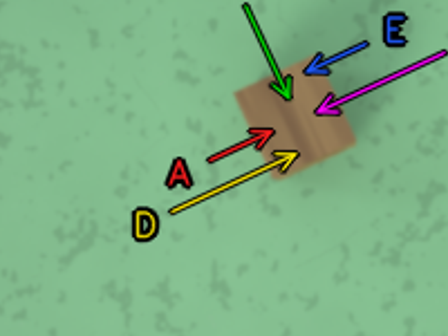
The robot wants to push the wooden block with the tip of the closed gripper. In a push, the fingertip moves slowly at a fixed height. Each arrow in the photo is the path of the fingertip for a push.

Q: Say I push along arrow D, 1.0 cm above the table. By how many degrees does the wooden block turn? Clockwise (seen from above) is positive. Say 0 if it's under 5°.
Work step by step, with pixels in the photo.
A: The push goes from (171, 211) to (295, 154).
In the photo, it goes mostly right.
The center of mass is at (298, 120).
The push's line passes below the center of mass.
Pushing right, below the center of mass, turns it counterclockwise.
Answer: -29
